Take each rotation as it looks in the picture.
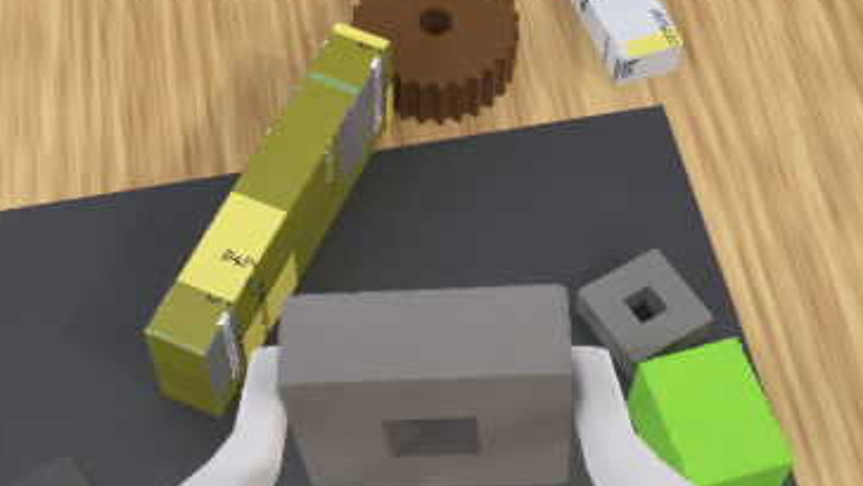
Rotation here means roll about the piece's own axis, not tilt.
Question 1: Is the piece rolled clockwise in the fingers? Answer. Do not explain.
No
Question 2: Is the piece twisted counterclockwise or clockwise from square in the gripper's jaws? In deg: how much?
Counterclockwise, 5 degrees
